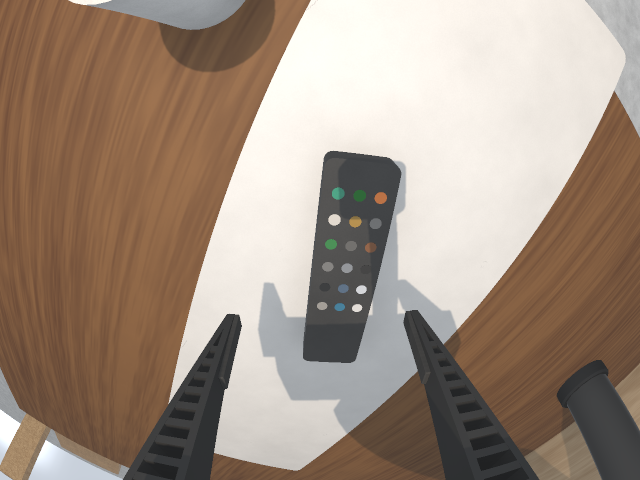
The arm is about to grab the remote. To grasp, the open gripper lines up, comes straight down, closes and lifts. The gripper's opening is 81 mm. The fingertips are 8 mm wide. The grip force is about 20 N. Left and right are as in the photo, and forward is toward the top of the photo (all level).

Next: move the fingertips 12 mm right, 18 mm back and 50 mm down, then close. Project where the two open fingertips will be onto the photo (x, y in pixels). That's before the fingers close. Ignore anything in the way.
[277, 287] and [400, 284]

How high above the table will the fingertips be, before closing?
16 mm

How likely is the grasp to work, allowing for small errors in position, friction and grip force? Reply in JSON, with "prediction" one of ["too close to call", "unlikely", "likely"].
{"prediction": "too close to call"}

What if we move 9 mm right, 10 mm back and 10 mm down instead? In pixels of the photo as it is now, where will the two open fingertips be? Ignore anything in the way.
[263, 320] and [412, 316]

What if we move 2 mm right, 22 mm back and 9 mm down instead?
[253, 337] and [397, 334]
